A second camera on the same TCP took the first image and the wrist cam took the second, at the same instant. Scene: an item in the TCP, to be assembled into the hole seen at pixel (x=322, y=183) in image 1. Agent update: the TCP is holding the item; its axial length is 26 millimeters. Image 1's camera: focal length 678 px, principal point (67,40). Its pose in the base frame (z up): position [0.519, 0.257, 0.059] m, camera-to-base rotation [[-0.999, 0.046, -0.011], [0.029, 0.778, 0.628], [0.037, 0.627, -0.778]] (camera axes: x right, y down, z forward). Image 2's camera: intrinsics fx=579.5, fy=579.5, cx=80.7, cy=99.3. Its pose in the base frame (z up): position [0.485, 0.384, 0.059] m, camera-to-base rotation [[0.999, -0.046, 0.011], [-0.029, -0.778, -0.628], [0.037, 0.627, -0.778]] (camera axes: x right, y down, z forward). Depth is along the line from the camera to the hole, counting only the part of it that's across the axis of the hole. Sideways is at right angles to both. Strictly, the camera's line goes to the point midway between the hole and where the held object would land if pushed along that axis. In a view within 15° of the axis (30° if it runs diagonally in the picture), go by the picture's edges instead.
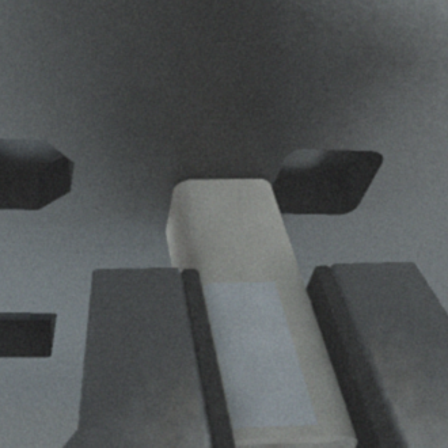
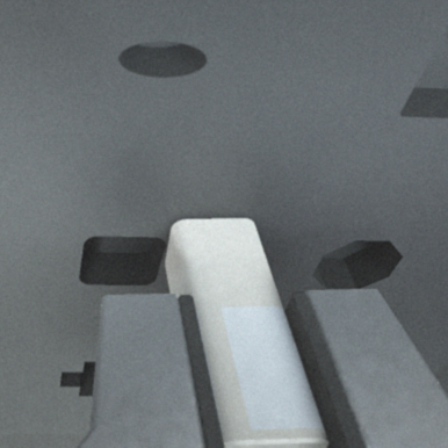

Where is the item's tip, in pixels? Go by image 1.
(216,208)

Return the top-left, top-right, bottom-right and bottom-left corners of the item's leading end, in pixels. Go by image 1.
(174,178), (273,176), (254,236), (164,237)

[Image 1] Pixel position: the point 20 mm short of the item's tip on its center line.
(262,390)

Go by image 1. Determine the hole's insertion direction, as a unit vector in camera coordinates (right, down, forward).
[-0.04, -0.63, 0.78]

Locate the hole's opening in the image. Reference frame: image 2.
(121,262)

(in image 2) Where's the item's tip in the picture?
(208,243)

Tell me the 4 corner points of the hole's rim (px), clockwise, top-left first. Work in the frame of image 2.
(84,235), (168,237), (154,285), (77,284)

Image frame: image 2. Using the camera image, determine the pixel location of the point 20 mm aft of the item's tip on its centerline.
(247,399)

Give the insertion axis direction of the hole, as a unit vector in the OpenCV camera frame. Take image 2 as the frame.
[-0.04, -0.63, 0.78]

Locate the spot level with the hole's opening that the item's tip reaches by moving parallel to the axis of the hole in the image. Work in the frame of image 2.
(207,242)

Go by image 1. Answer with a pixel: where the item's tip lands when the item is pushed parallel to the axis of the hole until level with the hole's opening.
(216,207)

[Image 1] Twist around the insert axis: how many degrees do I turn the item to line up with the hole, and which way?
4°, clockwise

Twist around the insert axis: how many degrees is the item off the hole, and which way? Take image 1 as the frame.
4°, counterclockwise

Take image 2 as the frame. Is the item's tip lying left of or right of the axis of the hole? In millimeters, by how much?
right, 11.8 mm

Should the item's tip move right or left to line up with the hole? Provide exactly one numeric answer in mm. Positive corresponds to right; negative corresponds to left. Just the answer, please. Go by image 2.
-11.8
